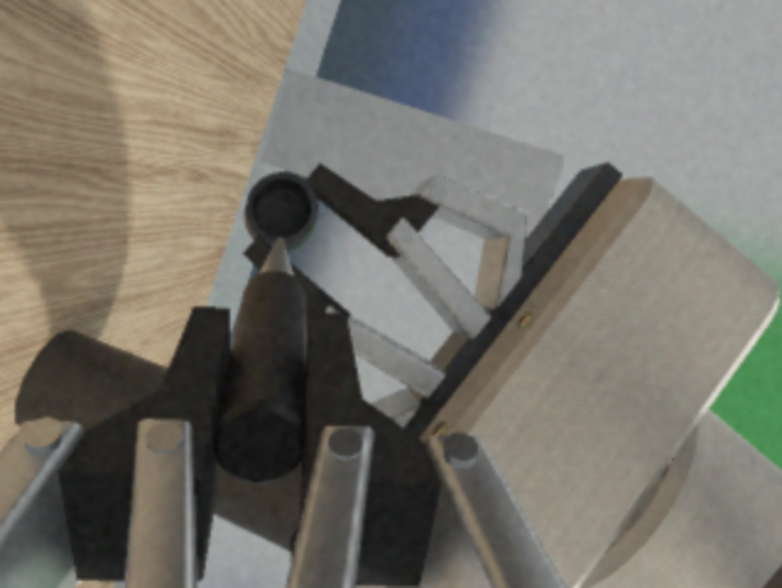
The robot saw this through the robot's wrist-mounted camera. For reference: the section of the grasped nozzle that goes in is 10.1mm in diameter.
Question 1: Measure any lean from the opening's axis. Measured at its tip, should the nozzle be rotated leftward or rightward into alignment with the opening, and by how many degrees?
Leftward, 2°
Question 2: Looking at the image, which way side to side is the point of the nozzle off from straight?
Right
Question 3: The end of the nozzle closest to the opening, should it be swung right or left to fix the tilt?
It should be swung left.
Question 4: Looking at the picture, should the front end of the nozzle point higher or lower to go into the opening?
lower
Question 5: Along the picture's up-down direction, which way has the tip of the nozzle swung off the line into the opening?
Upward
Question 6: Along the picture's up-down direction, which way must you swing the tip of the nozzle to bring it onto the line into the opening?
Downward
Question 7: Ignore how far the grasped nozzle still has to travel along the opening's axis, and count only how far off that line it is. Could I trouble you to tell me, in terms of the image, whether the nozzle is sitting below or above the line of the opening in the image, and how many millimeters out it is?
Below, 9 mm
